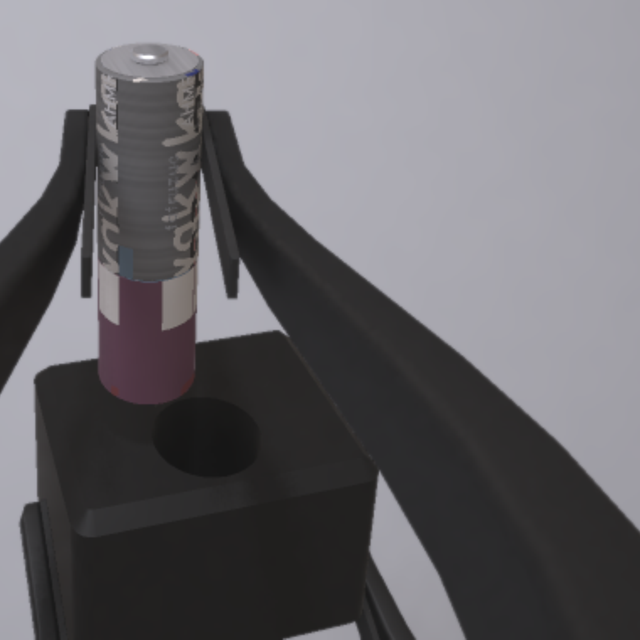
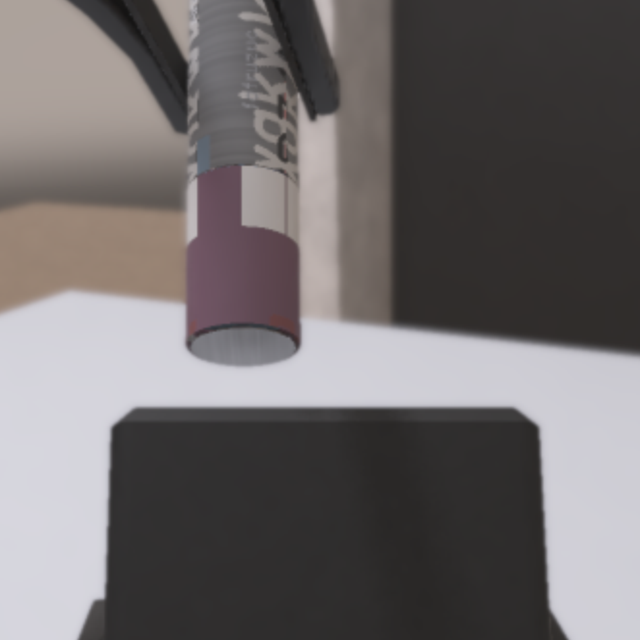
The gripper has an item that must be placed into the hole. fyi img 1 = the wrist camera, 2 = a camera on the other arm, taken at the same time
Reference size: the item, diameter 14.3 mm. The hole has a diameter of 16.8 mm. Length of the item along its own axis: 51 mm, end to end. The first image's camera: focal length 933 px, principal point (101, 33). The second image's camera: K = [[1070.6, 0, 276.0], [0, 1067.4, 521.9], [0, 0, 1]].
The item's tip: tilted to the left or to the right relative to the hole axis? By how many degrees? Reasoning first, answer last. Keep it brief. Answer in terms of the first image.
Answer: Tip at (146, 373)
50 mm back along its center line: (149, 59)
If it were straight, that would be at (152, 58)
The difference has a component of 2.5 px to the left
At about 7.6 px/mm, that's 2.5 / 7.6 = 0.3 mm
Its tail end leans asin(0.3 / 50) = 0° that way
Final answer: 0°

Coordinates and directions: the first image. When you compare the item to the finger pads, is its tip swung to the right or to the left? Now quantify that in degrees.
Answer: 1° right

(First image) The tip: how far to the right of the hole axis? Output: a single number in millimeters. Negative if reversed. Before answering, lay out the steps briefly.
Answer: Tip at (146, 373), hole at (206, 435)
Gap along the axis ≈ 11.5 mm
Pushed straight in, it lands at (145, 435)
Its miss has a component of 61.1 px to the left
Scale that way ≈ 6.57 px/mm
Offset = 61.1 / 6.57 = 9.3 mm
Final answer: -9.3
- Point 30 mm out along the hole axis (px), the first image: (214, 265)
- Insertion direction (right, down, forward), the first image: [0.00, 0.95, 0.32]
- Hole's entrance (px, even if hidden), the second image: (318, 432)
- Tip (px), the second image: (243, 348)
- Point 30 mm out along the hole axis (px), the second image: (316, 202)
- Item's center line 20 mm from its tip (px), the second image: (243, 200)
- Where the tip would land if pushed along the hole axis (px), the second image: (242, 438)

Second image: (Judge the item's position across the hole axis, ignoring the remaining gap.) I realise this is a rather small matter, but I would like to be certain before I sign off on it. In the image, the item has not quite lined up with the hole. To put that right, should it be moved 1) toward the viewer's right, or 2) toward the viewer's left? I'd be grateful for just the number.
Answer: 1

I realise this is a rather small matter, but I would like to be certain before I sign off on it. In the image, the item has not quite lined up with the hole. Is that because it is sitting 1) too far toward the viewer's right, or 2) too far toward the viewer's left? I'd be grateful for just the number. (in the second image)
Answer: 2

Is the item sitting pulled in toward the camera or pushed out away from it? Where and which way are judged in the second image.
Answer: Pushed out away from the camera, 2.2 mm.

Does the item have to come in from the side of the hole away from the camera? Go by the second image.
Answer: Yes
